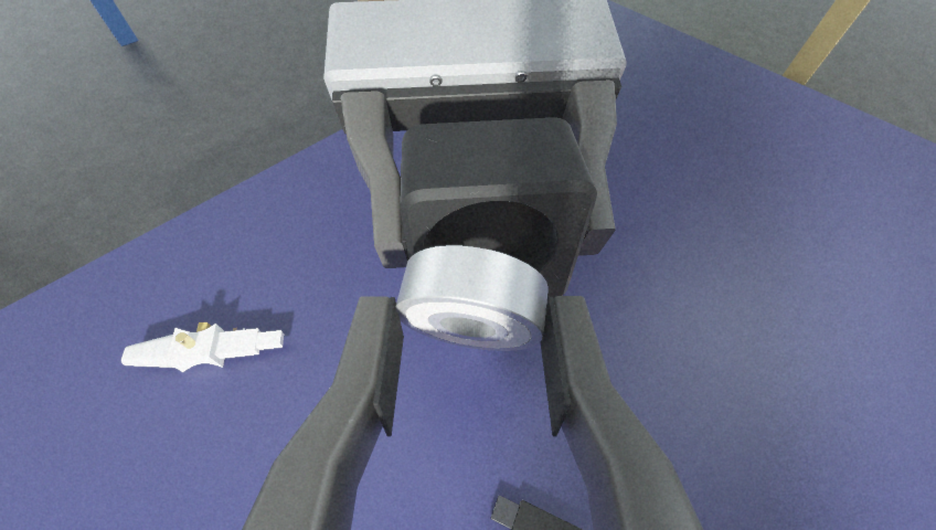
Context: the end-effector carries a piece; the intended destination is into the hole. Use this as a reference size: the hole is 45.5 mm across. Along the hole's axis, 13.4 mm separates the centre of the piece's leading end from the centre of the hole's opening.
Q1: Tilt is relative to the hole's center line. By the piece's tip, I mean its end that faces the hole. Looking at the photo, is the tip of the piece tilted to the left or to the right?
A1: To the right.
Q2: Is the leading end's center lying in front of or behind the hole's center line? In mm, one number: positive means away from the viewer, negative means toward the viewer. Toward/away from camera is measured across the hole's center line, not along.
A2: -2.1
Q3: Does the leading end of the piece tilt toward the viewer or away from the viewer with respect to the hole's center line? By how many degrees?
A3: toward, 10°
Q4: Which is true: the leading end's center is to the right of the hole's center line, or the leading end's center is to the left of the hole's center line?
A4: left
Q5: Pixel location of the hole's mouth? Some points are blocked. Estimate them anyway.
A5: (490, 251)
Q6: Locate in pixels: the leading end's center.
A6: (476, 282)
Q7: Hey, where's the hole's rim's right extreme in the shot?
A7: (556, 242)
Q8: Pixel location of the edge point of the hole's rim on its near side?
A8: (485, 202)
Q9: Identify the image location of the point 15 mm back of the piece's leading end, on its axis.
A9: (467, 326)
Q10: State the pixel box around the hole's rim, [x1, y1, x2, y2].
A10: [423, 202, 556, 290]
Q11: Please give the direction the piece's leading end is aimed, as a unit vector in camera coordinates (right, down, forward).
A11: [0.18, -0.88, 0.44]
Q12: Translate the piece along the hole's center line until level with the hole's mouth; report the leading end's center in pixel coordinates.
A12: (472, 249)
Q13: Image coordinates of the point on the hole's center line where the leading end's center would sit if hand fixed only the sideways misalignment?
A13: (495, 283)
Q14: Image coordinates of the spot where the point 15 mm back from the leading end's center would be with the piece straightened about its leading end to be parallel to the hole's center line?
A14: (481, 323)
